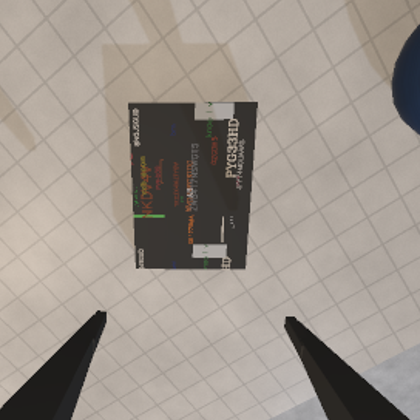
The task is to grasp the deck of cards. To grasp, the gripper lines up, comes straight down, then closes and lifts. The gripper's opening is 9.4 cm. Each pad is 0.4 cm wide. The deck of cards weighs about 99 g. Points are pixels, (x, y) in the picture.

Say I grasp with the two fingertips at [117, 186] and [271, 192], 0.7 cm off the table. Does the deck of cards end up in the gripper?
Yes.
